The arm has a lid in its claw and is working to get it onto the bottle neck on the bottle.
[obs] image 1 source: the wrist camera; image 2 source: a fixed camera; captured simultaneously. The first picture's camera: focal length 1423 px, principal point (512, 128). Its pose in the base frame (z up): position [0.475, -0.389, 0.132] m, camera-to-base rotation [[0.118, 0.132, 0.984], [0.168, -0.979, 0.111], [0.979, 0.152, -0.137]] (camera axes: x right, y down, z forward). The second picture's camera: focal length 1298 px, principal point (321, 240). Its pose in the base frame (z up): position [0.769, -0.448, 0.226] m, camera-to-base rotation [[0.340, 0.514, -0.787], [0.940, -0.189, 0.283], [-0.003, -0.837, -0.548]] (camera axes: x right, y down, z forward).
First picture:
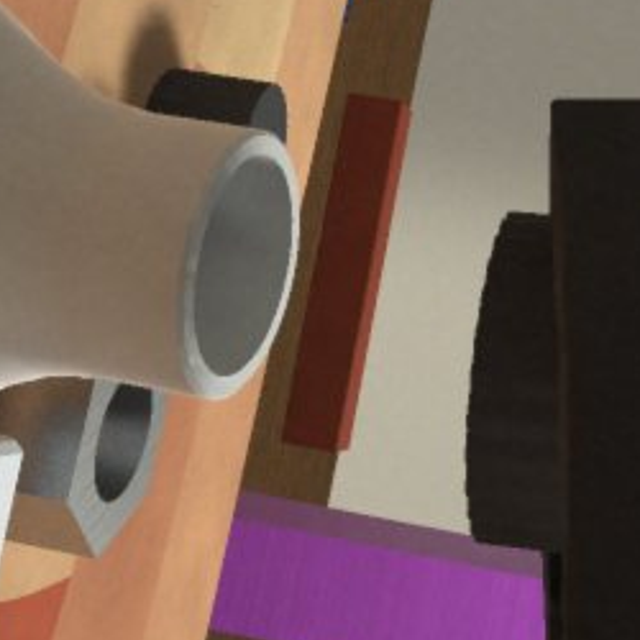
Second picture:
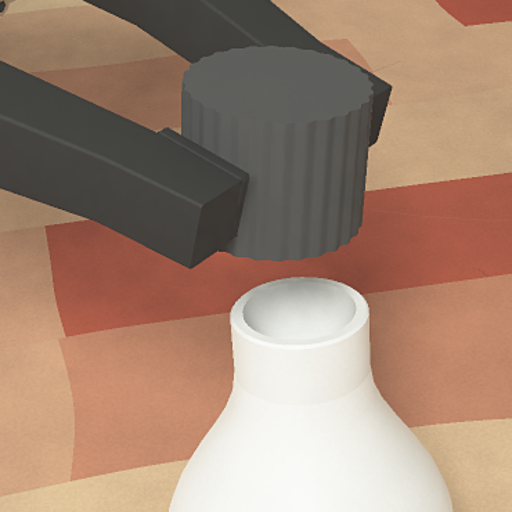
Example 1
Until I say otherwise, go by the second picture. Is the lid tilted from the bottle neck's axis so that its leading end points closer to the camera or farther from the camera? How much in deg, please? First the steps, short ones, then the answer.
Leading end at (272, 214)
20 mm back along its center line: (277, 99)
If it were straight, that would be at (264, 97)
The difference has a component of 2.5 px closer to the camera
At about 2.4 px/mm, that's 2.5 / 2.4 = 1.0 mm
Its back end leans asin(1.0 / 20) = 3° that way, so its leading end points farther from the camera
So: Farther, 3 deg
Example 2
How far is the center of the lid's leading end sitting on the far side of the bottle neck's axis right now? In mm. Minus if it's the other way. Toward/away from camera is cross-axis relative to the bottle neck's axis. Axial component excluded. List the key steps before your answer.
The second picture: leading end at (272, 214), bottle neck at (299, 309)
The first picture: leading end at (497, 374), bottle neck at (246, 264)
Let g be the gap along the axis, d the offset away from the second picture's camera, and s the offset to the right in the second picture
s ≈ -3.6 mm
In the second picture it looks 15.4 mm out along the axis: 0.86 g + 0.51 d = 15.4
In the first picture it looks 23.3 mm out along the axis: 0.92 g - 0.38 d + 0.11 s = 23.3
Solving: g = 22.5 mm, d = -7.8 mm
So: -7.8
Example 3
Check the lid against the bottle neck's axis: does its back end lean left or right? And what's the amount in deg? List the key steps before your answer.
Leading end at (272, 214)
20 mm back along its center line: (277, 99)
If it were straight, that would be at (264, 97)
The difference has a component of 12.5 px right
At about 6.58 px/mm, that's 12.5 / 6.58 = 1.9 mm
Its back end leans asin(1.9 / 20) = 5° that way, so its leading end points left
So: Right, 5 deg
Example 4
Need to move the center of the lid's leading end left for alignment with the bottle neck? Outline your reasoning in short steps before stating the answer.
Leading end at (272, 214), bottle neck at (299, 309)
Gap along the axis ≈ 22.5 mm
Pushed straight on, it lands at (279, 334)
Its miss has a component of 21.3 px left
Scale that way ≈ 5.87 px/mm
Offset = 21.3 / 5.87 = 3.6 mm
So: No
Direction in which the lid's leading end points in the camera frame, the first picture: [-0.99, -0.07, 0.15]
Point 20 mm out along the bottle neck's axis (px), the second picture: (293, 206)
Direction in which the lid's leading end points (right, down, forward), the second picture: [-0.06, 0.86, 0.51]
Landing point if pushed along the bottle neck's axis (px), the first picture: (262, 330)
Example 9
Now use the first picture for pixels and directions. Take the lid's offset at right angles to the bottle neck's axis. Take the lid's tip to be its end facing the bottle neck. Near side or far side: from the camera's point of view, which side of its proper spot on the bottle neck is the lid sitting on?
Far side
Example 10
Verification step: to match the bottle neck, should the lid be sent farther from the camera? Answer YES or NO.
NO
